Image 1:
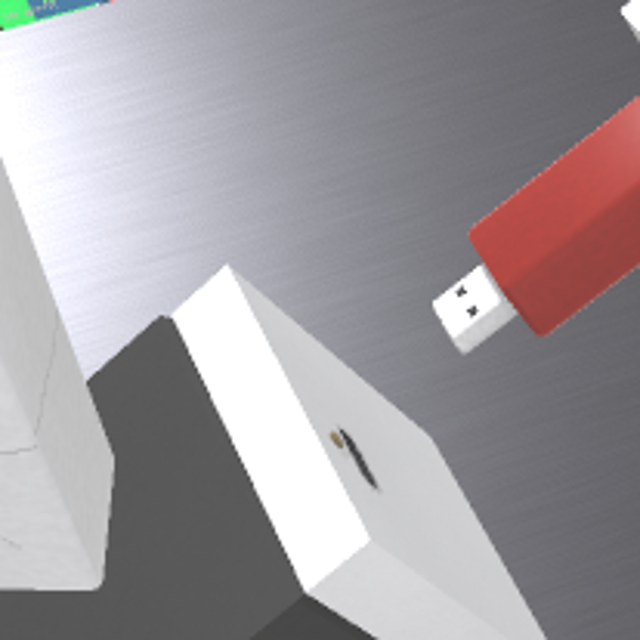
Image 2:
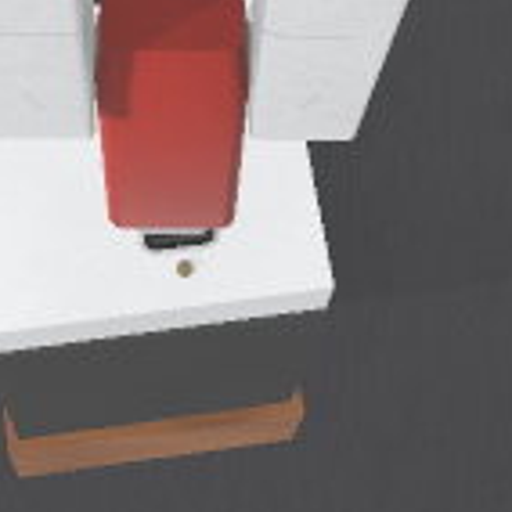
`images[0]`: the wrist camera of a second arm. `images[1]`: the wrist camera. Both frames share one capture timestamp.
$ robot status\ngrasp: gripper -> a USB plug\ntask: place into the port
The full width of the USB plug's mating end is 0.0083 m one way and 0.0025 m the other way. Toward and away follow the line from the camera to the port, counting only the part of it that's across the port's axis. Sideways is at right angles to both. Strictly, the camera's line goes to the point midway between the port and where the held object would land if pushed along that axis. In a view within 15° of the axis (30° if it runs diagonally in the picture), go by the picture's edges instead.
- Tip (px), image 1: (446, 329)
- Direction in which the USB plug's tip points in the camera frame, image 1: [-0.80, 0.57, 0.21]
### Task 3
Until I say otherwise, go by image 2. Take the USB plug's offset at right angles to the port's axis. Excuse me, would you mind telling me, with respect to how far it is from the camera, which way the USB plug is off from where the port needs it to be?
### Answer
Too near the camera
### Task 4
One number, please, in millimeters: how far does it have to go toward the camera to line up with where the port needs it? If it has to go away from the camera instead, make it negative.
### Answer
-4.6 mm
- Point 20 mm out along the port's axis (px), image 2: (183, 171)
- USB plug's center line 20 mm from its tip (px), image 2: (172, 138)
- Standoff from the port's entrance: 15.9 mm
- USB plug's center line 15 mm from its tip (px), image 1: (567, 236)
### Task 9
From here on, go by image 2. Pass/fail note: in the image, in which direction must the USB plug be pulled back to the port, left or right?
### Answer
Right
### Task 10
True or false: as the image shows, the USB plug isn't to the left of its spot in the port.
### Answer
False
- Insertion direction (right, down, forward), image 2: [-0.01, 0.33, 0.95]
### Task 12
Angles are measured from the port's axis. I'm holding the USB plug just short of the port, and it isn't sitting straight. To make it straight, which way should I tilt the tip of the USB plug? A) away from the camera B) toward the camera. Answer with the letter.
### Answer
A
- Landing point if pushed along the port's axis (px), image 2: (169, 271)
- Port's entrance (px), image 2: (179, 236)
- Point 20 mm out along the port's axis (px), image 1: (506, 335)
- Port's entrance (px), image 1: (358, 459)
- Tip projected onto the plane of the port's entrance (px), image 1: (328, 428)
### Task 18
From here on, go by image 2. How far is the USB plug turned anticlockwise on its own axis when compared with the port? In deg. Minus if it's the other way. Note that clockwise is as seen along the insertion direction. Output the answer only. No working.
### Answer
-8.6
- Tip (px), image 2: (171, 224)
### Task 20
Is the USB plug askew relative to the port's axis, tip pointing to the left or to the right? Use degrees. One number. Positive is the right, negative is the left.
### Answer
1.0
